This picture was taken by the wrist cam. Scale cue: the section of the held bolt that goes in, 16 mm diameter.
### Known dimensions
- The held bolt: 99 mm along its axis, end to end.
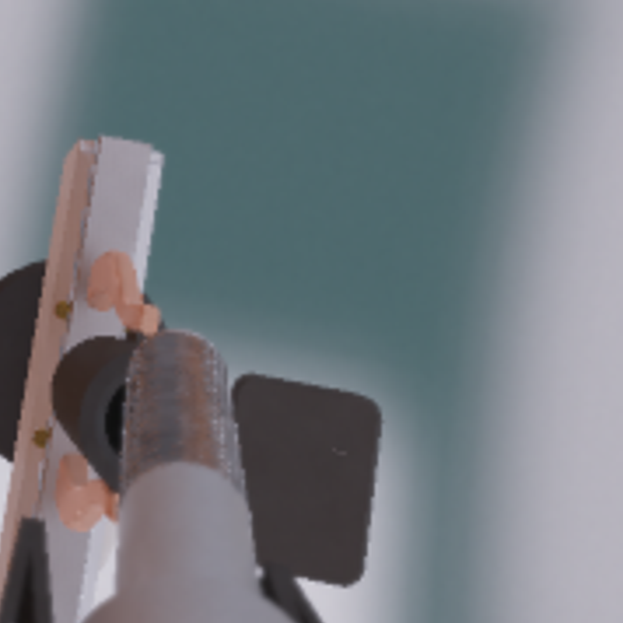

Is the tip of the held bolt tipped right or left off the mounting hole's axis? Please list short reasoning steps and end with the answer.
Tip at (177, 374)
50 mm back along its center line: (183, 521)
If it were straight, that would be at (247, 400)
The difference has a component of 63.8 px left
At about 8.31 px/mm, that's 63.8 / 8.31 = 7.7 mm
Its rear end leans asin(7.7 / 50) = 9° that way, so its tip points right
So: Right
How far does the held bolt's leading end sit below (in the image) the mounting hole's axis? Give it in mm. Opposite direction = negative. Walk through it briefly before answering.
Tip at (177, 374), mounting hole at (153, 424)
Gap along the axis ≈ 23.9 mm
Pushed straight in, it lands at (154, 366)
Its miss has a component of 58.0 px up in the image
Scale that way ≈ 5.84 px/mm
Offset = 58.0 / 5.84 = 9.9 mm
So: -9.9
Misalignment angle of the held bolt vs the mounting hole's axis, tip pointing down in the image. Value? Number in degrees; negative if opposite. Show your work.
Tip at (177, 374)
50 mm back along its center line: (183, 521)
If it were straight, that would be at (247, 400)
The difference has a component of 123.6 px down in the image
At about 8.71 px/mm, that's 123.6 / 8.71 = 14.2 mm
Its rear end leans asin(14.2 / 50) = 16° that way, so its tip points up in the image
So: -16
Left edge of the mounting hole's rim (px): (105, 424)
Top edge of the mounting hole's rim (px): (152, 375)
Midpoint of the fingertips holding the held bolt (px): (146, 573)
